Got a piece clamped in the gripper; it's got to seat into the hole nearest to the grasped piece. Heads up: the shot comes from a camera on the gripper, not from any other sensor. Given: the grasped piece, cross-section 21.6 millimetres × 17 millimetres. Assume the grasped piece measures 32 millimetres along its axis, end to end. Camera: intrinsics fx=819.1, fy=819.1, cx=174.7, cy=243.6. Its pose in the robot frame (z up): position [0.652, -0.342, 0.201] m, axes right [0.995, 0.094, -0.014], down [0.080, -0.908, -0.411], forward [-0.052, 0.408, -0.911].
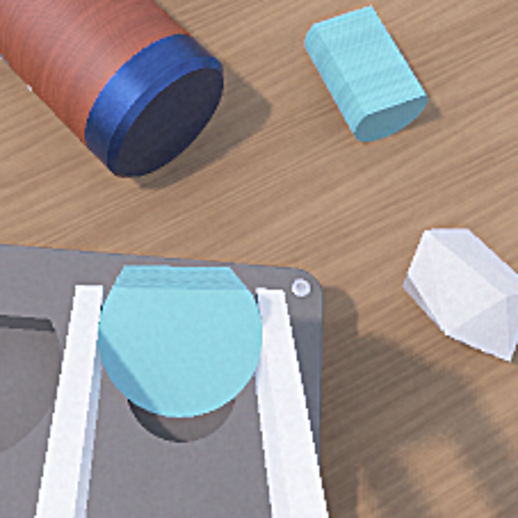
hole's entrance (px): (181, 386)
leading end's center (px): (176, 302)
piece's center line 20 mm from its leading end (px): (178, 321)
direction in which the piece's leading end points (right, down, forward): [-0.01, -0.06, 1.00]
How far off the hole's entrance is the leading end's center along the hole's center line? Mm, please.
Can't tell exactly when looking along the axis: roughly 44 to 63 mm. A side view would help.
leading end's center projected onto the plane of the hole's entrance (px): (179, 377)
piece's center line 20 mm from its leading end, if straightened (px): (175, 255)
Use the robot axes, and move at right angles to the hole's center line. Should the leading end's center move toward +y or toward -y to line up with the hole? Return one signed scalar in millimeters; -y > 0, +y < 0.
2.1
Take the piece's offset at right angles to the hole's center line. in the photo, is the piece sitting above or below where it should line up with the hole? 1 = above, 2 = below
1
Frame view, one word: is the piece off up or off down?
up
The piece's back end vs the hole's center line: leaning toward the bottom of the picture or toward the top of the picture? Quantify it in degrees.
28° down
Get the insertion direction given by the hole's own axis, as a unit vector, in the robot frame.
[0.00, 0.00, -1.00]
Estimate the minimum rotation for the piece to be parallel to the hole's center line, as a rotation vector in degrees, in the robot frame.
[-28, -4, 0]
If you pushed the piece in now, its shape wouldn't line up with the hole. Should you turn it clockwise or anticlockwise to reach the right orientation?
Turn it clockwise.
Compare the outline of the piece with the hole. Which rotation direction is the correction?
Clockwise
